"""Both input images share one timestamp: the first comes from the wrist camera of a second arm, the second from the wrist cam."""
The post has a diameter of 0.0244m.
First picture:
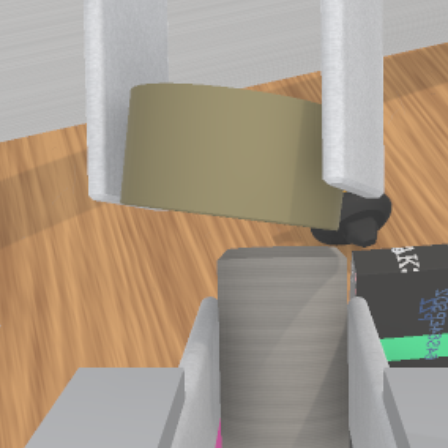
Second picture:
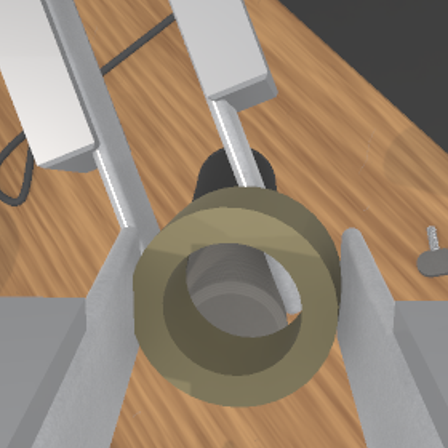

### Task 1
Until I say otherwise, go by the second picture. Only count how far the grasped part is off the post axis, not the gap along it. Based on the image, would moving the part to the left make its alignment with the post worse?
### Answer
No

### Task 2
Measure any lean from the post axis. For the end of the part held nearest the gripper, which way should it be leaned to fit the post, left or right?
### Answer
right

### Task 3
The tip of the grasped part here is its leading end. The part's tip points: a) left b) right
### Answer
b

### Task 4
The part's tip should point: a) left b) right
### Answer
a

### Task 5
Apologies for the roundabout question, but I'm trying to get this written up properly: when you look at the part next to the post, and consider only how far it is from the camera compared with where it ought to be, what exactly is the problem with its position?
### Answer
It's too close to the camera

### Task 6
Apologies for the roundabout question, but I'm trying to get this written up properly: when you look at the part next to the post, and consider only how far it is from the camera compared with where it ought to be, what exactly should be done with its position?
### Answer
Move it farther from the camera

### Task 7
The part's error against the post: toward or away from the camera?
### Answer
Toward
